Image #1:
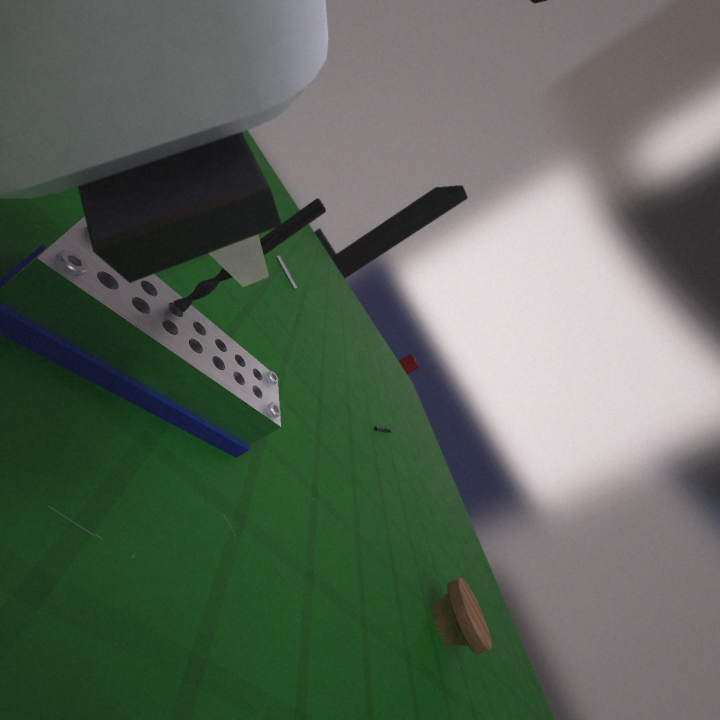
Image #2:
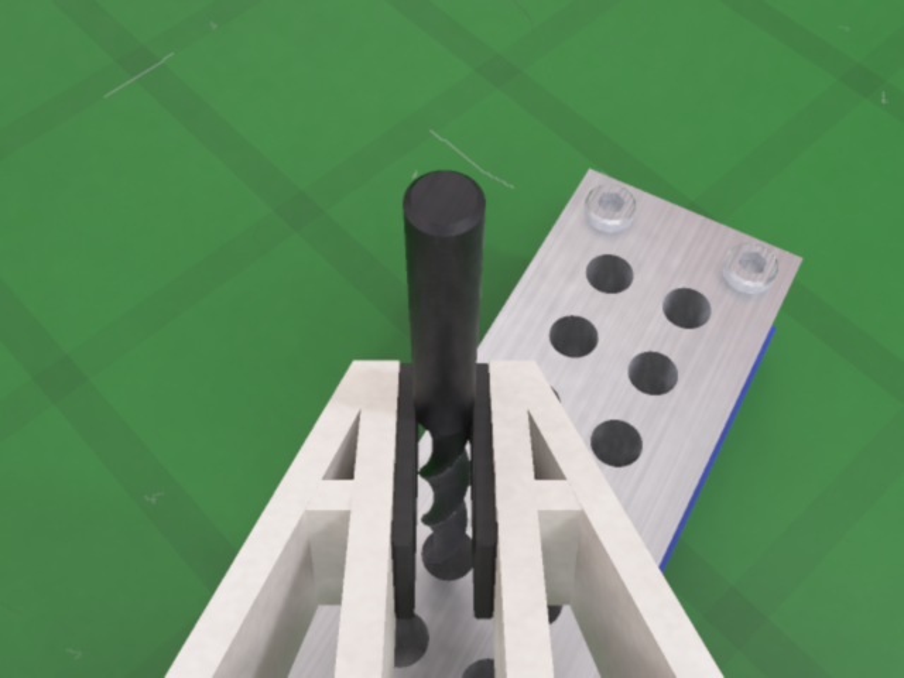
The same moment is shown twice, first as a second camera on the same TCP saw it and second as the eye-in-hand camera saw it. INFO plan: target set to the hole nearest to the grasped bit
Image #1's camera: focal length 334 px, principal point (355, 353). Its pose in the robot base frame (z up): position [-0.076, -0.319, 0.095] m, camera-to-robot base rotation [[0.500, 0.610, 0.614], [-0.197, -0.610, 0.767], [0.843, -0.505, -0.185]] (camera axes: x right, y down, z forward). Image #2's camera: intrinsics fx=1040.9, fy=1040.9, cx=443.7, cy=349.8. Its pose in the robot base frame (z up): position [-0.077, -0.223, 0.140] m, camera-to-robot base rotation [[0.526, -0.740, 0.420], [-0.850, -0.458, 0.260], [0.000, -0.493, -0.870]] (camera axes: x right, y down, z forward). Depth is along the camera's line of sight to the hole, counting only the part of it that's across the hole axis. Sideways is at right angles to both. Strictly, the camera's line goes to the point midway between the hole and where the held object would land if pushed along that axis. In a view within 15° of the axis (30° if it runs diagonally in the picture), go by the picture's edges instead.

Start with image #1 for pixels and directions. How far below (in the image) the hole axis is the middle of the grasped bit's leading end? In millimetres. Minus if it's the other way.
-0.3
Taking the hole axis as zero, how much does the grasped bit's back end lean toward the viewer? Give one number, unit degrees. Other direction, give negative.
0
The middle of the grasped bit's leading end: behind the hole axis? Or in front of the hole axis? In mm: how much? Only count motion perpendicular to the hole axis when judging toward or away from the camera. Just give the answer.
behind, 0.5 mm
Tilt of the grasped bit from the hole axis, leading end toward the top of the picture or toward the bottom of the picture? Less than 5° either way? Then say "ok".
ok
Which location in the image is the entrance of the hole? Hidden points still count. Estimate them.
(176, 309)
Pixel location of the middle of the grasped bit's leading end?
(178, 306)
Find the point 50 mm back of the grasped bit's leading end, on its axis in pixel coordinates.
(289, 227)
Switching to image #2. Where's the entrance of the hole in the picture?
(448, 553)
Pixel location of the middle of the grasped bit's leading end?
(444, 548)
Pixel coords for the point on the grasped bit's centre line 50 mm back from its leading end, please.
(444, 316)
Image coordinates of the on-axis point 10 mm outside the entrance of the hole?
(449, 523)
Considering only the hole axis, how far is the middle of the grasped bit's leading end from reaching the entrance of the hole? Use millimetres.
1.3 mm
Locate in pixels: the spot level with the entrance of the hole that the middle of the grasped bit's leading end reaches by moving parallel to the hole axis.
(444, 552)
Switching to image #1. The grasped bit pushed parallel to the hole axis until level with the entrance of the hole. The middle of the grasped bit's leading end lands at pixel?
(176, 308)
